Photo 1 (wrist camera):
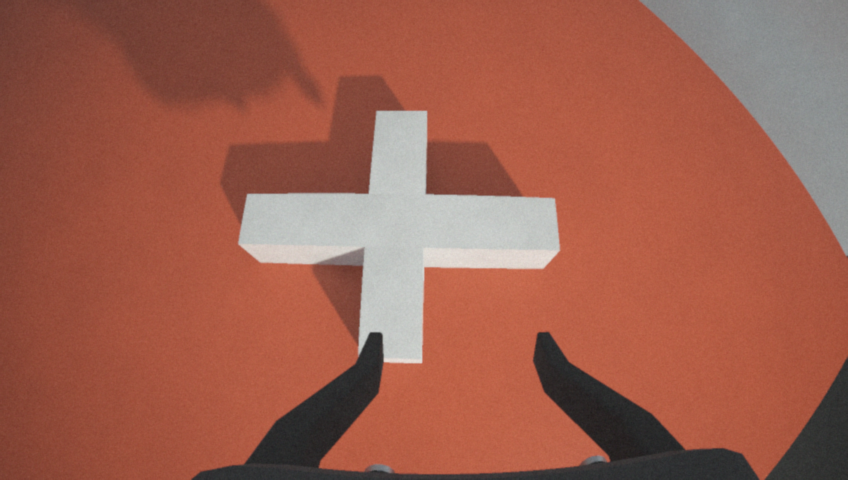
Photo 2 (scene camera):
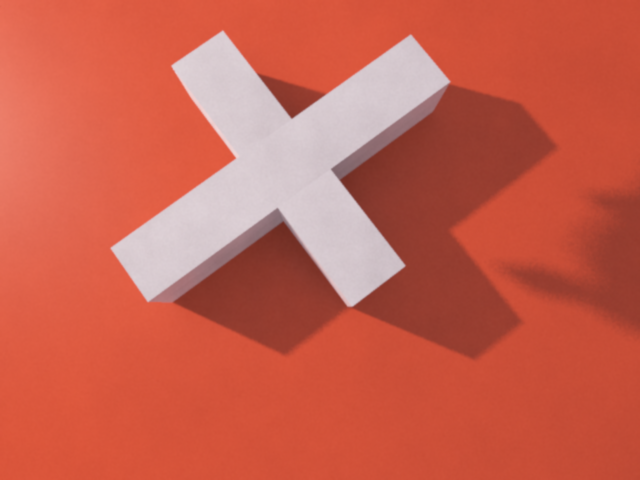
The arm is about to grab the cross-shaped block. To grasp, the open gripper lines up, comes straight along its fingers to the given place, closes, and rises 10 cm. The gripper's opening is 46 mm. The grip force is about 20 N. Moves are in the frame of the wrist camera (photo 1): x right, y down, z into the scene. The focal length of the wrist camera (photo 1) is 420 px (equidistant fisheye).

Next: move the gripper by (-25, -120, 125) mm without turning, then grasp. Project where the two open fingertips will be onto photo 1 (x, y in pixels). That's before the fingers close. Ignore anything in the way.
(363, 97) and (438, 97)

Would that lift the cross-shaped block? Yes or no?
No

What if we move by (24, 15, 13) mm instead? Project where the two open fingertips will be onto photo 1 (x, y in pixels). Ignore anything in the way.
(457, 381) and (586, 376)

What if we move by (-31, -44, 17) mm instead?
(298, 207) and (431, 207)

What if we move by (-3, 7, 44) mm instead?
(387, 336) and (500, 336)

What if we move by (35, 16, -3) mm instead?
(498, 399) and (633, 389)

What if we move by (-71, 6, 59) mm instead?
(246, 321) and (340, 327)

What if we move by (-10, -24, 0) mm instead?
(349, 268) and (505, 269)

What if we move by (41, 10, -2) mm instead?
(518, 379) and (650, 370)

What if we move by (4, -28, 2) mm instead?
(398, 254) and (549, 255)
